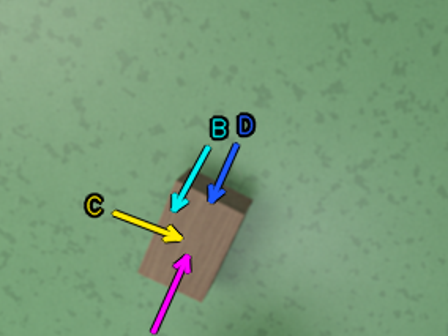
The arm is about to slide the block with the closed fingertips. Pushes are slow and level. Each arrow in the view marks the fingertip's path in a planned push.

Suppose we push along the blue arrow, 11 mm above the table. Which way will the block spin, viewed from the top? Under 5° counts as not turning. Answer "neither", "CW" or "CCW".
neither
